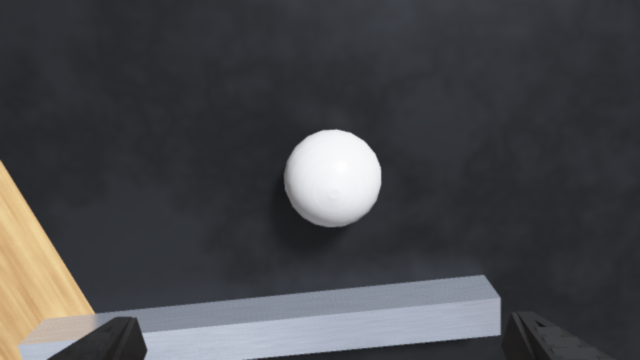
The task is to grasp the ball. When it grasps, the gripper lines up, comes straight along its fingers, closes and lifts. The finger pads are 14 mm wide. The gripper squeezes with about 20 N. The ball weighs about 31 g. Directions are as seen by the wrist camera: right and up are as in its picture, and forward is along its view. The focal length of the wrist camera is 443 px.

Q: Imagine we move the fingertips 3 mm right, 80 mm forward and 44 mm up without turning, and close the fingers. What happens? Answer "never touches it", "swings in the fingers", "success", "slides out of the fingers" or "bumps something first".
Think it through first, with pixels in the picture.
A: Open fingertips: [217, 180] and [441, 177]
Their height above the table: 27 mm
Way in: clear.
The fingers overlap it by 20 mm from their tips.
Width at the pads: 45 mm
Once gripped, the pads press on it about 10° from head-on.
Weight: about 31 g
Center of mass: [332, 178]
The pads can hold that.
Answer: success
